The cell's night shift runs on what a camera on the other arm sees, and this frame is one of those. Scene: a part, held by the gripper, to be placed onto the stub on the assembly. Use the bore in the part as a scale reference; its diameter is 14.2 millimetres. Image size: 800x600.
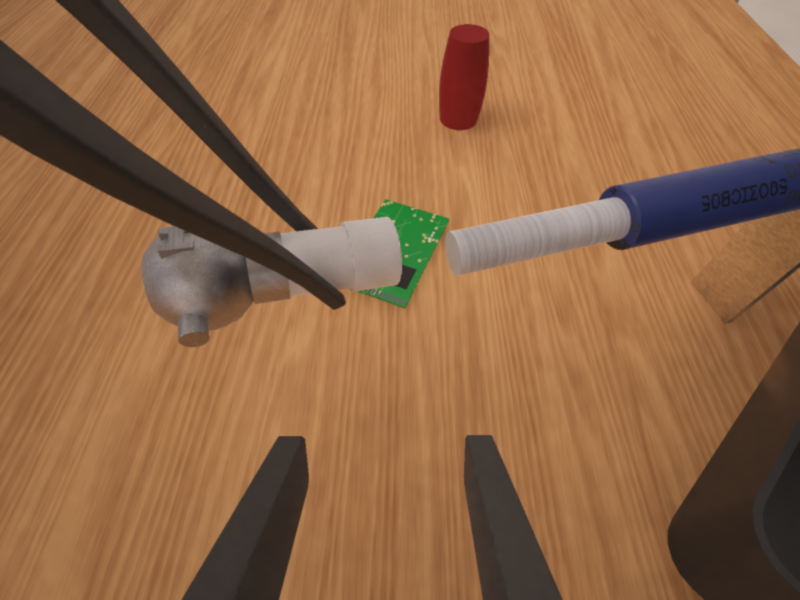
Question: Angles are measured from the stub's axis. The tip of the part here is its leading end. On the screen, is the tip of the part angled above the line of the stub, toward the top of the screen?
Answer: No
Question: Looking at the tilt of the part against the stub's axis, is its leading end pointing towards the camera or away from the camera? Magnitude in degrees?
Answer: 6.4° away
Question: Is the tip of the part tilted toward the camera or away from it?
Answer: away
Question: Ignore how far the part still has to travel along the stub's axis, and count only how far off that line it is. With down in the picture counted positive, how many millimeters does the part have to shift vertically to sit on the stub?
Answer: 4.7 mm
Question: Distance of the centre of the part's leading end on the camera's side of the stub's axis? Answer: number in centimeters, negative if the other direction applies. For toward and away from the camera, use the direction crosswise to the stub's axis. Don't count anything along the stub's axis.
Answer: -1.41
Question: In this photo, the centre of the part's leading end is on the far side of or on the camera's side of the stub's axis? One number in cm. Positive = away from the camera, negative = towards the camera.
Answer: 1.41
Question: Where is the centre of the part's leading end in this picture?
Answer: [391, 251]
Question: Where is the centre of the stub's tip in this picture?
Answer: [452, 254]
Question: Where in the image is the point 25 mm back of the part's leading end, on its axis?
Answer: [312, 261]
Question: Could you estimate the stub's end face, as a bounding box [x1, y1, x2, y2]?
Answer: [445, 231, 461, 276]
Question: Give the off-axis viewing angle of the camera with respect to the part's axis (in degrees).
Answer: 74.4
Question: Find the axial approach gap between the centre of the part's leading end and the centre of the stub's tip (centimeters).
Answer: 1.52
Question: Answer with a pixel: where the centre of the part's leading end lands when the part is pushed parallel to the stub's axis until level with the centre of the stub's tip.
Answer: [437, 241]
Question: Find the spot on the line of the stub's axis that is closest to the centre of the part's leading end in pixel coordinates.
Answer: [402, 264]
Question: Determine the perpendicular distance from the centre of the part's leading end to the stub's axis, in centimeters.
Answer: 1.49
